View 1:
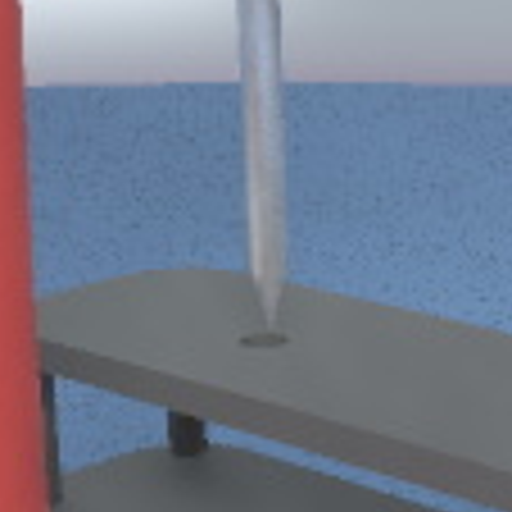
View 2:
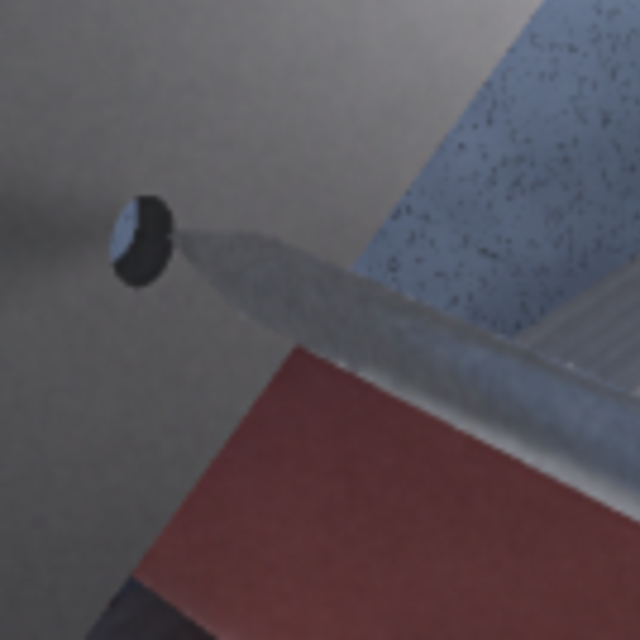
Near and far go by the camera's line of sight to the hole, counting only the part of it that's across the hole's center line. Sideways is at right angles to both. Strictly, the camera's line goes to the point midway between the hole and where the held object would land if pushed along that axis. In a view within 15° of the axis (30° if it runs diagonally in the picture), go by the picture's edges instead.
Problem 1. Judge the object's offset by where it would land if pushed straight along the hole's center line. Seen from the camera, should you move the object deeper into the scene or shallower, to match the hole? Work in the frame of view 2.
Shallower
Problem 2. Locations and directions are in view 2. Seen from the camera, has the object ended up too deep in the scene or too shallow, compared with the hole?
Too deep
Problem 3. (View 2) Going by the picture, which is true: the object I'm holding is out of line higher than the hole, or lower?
higher
